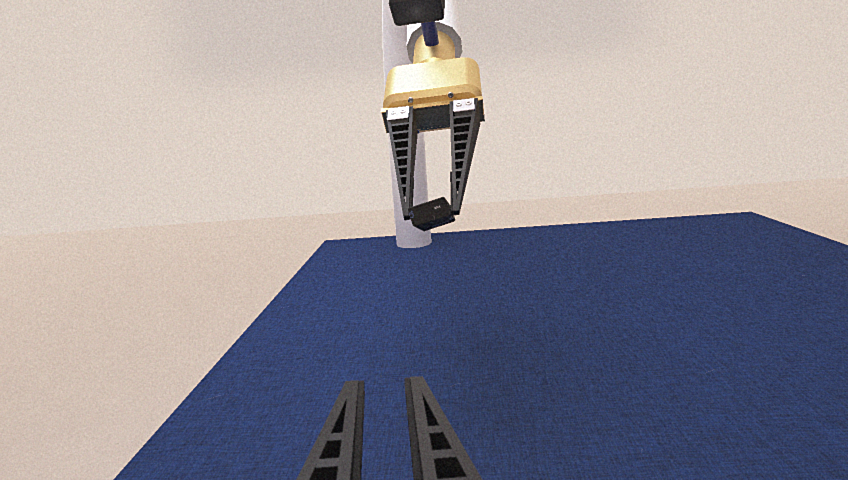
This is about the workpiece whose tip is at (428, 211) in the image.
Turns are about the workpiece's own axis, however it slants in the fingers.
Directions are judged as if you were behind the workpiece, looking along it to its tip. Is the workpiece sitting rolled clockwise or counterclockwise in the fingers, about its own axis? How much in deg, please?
clockwise, 12.5 degrees
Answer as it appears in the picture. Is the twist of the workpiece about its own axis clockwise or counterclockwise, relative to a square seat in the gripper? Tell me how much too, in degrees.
counterclockwise, 12.5 degrees
